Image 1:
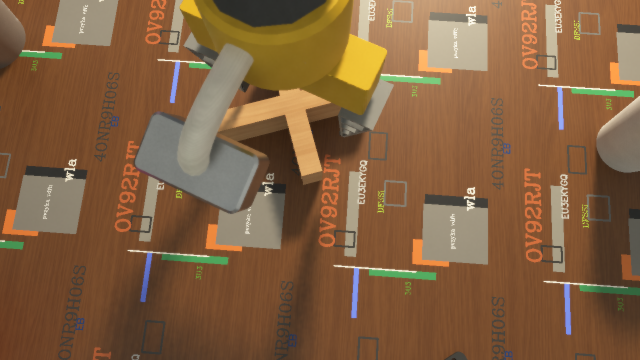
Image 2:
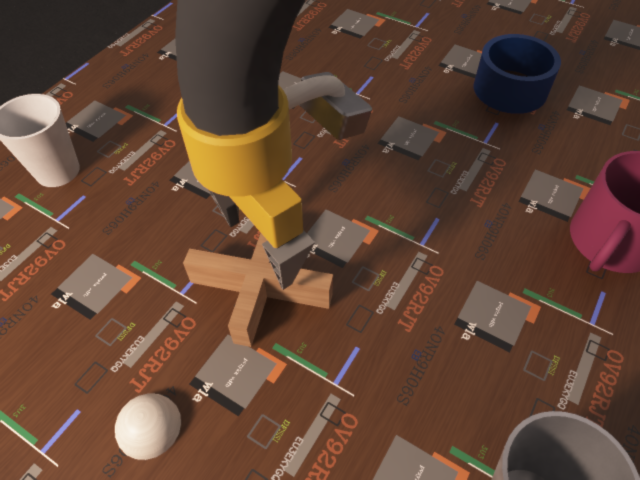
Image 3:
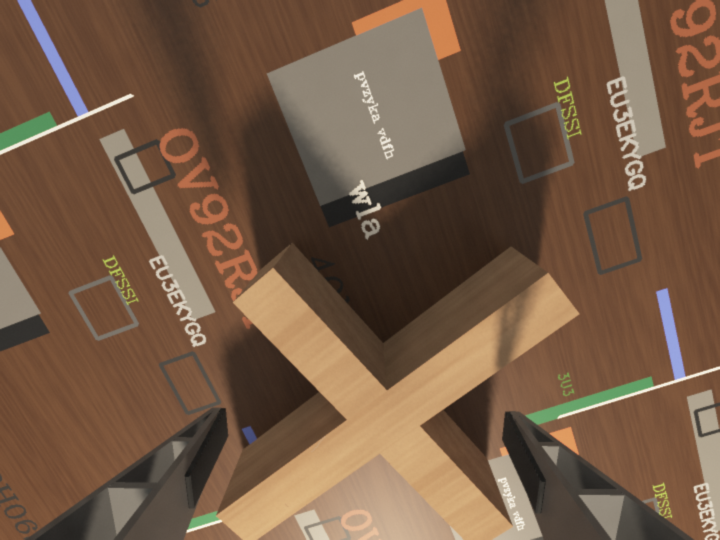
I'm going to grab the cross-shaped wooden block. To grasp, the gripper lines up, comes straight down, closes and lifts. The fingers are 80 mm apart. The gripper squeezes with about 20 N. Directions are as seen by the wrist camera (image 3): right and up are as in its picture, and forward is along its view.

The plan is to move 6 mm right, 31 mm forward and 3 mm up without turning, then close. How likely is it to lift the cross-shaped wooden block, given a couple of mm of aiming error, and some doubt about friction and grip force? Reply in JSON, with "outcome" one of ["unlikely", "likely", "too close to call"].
{"outcome": "likely"}
